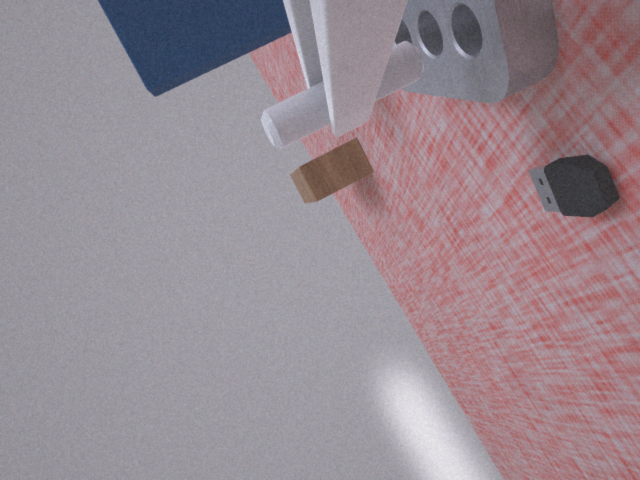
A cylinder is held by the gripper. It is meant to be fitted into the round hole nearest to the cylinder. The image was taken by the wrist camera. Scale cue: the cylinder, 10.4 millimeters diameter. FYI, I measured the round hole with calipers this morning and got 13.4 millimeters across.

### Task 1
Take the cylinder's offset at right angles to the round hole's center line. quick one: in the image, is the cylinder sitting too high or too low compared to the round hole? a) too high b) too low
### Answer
b
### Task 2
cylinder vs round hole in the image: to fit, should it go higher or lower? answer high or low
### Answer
high
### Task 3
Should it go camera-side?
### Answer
Yes.
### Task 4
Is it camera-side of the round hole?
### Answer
No.
